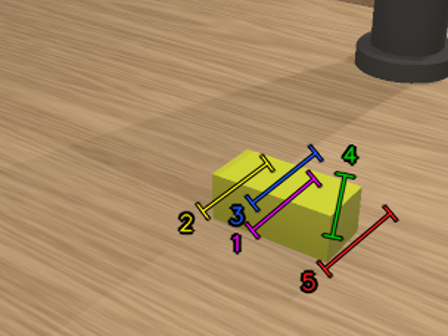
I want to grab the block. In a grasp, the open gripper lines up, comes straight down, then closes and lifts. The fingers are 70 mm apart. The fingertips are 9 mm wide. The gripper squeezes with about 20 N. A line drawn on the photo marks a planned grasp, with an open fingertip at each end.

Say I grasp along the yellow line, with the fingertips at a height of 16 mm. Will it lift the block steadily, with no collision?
Yes
